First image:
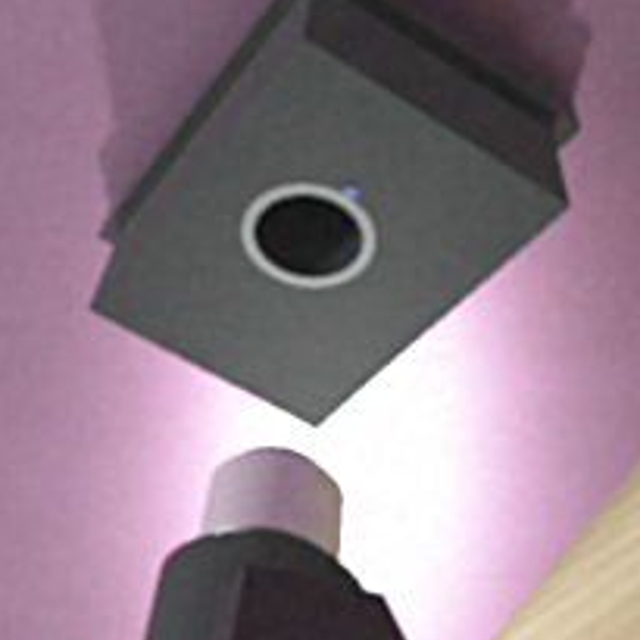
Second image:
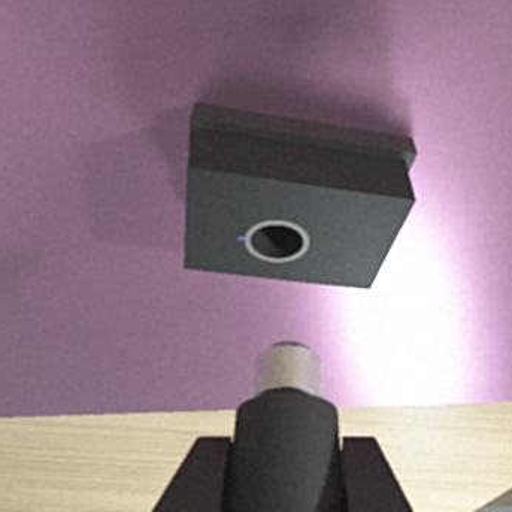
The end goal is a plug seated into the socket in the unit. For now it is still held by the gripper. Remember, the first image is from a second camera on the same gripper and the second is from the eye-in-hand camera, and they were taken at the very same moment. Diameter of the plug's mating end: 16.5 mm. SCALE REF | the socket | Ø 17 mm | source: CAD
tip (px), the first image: [279, 474]
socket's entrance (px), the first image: [308, 237]
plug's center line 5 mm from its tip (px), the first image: [273, 513]
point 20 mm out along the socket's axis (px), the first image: [293, 339]
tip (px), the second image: [288, 352]
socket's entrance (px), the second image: [277, 242]
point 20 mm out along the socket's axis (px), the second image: [273, 298]
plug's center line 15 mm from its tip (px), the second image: [287, 419]
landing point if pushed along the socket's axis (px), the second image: [292, 237]
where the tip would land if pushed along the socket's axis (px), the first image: [308, 263]

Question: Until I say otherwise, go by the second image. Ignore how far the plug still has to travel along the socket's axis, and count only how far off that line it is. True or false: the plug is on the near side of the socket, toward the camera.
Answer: True

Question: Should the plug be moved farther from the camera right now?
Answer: Yes
